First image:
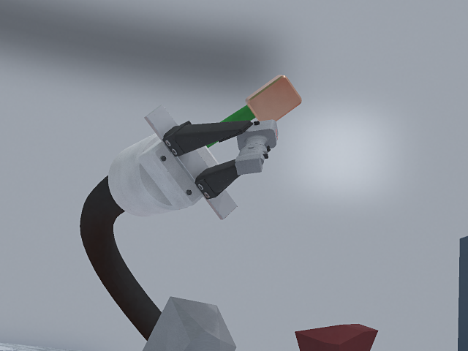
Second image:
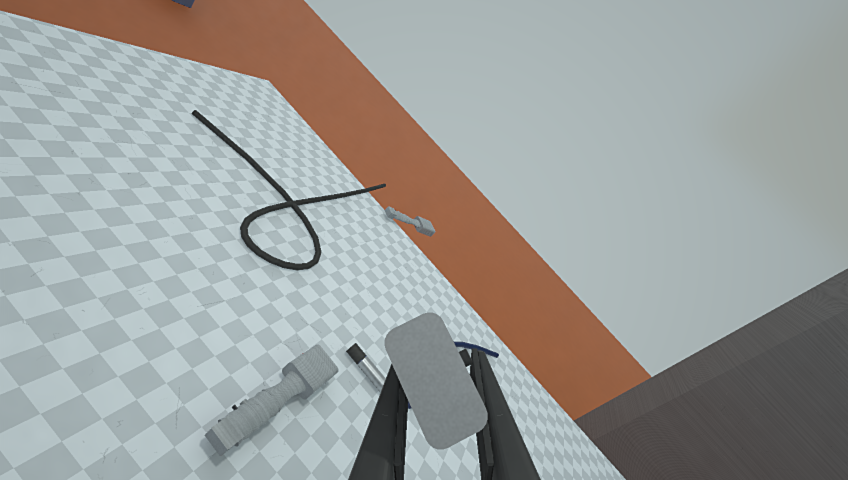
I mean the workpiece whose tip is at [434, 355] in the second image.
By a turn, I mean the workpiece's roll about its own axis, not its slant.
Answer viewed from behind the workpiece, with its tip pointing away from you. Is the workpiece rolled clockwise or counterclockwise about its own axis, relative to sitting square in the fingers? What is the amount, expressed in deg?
Counterclockwise, 26.0 deg
